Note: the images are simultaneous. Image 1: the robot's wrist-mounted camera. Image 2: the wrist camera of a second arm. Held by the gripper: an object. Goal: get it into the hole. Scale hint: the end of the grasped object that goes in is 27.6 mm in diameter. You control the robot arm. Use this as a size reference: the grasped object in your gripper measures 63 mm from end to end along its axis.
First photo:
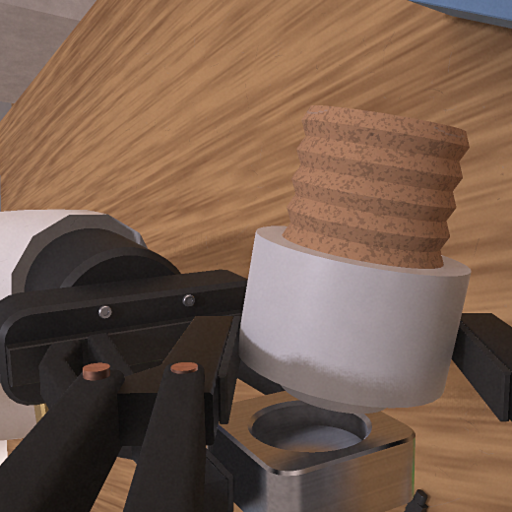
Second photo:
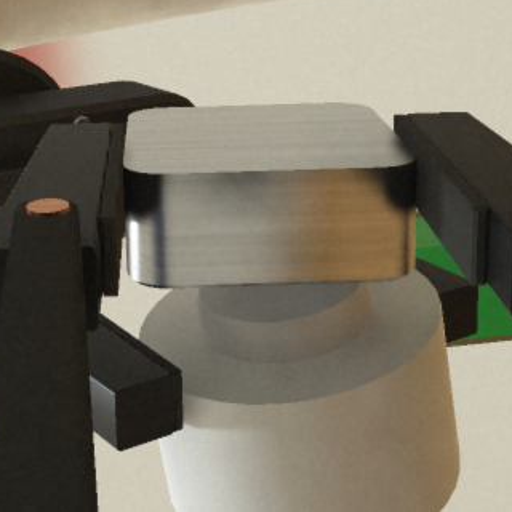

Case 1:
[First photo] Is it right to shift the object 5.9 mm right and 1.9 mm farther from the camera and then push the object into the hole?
No. That move goes the wrong way. Tilt the object's tail end 10 degrees left, pivoting on its tip. Shift the object 5.9 mm left and 1.9 mm farther from the camera. Then push it straight in.
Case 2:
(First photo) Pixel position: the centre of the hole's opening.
(309, 423)
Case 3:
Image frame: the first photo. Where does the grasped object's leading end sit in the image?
(334, 389)
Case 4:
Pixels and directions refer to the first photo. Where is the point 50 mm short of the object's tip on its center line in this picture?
(375, 178)
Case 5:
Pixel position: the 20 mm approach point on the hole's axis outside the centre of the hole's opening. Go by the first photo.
(309, 343)
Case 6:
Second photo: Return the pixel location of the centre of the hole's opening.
(257, 233)
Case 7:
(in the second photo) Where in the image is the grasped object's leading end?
(280, 279)
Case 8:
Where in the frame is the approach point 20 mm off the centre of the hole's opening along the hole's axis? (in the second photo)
(259, 355)
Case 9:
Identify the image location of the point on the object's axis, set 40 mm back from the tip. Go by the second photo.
(316, 491)
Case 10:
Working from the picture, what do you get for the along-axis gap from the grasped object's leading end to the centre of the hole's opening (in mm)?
9.5 mm
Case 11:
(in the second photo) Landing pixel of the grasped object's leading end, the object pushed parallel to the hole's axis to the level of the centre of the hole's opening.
(279, 222)
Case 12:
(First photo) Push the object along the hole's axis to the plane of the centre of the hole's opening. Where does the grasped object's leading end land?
(334, 427)
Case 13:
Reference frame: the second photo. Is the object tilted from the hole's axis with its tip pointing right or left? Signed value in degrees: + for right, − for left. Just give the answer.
-8
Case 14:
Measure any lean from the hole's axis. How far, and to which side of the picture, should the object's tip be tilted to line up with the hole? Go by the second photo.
8° to the right
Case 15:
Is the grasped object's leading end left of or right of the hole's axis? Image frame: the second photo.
right
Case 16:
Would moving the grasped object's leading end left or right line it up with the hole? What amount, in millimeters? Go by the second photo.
left, 3.4 mm
